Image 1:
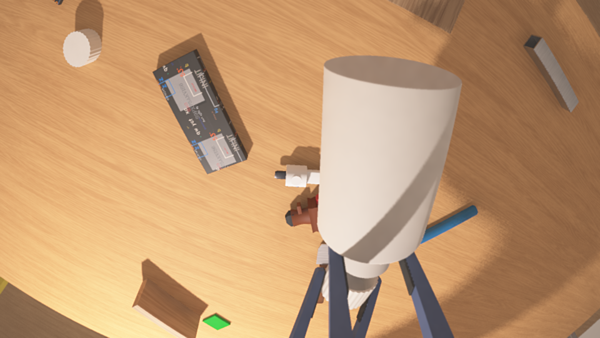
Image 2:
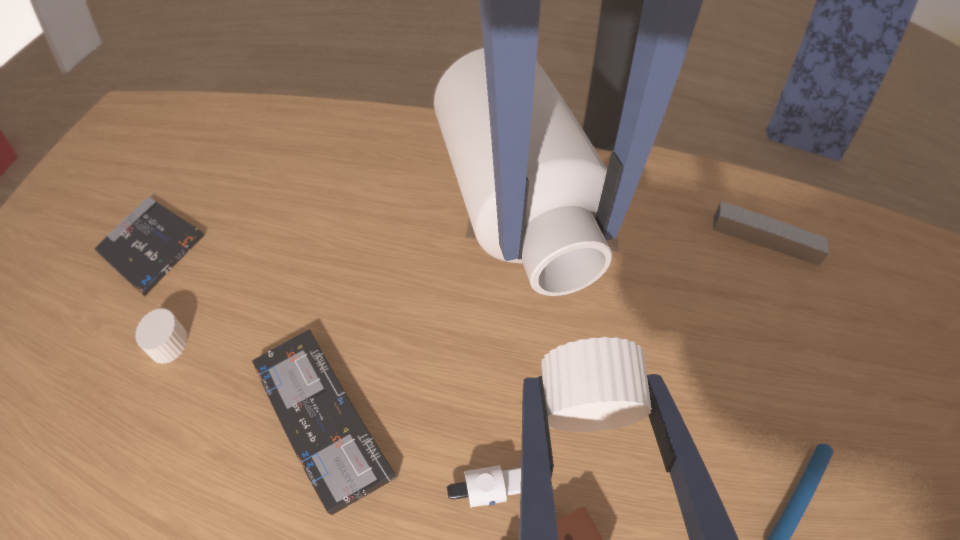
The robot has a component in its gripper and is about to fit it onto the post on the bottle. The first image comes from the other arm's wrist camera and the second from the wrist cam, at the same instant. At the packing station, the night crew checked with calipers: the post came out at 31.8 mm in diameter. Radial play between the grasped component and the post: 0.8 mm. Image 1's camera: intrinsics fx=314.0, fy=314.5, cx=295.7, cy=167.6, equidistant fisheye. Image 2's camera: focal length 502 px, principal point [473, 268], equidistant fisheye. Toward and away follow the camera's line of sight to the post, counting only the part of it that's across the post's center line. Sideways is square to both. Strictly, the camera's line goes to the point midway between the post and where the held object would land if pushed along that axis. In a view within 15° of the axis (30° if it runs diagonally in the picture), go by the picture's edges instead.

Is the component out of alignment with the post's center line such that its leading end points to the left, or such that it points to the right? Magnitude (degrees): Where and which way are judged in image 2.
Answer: 14° right
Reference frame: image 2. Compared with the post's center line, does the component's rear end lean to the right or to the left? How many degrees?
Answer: 14° left
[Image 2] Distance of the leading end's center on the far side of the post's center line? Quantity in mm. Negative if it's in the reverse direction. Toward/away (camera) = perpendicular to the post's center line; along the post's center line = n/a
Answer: 13.7
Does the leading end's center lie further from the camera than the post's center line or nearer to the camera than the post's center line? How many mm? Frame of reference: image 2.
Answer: 13.7 mm further
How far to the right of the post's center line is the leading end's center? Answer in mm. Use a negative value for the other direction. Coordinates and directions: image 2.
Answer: -5.5
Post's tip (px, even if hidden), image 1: [364, 258]
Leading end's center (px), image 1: [354, 271]
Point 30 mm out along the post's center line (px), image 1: [357, 288]
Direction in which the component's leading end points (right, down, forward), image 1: [0.25, -0.81, -0.53]
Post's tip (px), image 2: [572, 271]
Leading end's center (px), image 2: [592, 359]
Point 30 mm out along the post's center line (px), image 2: [602, 342]
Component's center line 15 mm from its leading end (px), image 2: [596, 399]
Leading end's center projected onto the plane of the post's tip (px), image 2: [566, 293]
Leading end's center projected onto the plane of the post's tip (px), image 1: [359, 241]
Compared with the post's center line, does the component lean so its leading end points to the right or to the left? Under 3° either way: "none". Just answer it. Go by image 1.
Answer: Right
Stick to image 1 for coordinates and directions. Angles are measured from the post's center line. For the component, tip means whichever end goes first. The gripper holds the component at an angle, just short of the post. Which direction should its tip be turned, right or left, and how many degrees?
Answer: Left, 15 degrees
